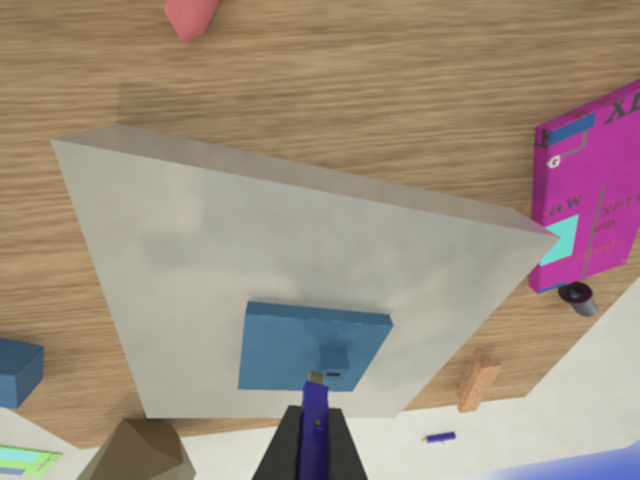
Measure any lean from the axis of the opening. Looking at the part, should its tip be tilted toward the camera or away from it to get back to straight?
toward
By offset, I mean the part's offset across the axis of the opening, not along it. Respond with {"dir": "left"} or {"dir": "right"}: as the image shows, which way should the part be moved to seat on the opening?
{"dir": "right"}
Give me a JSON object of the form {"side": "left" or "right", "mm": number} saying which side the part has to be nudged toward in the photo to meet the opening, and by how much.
{"side": "right", "mm": 6.3}
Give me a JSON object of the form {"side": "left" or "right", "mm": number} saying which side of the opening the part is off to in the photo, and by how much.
{"side": "left", "mm": 6.3}
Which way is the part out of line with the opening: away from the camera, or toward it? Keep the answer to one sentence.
It is out of line toward the camera.
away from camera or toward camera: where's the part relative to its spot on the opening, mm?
toward camera, 3.4 mm
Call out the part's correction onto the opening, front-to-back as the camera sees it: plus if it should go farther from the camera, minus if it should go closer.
+3.4 mm
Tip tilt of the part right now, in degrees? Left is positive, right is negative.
-6°
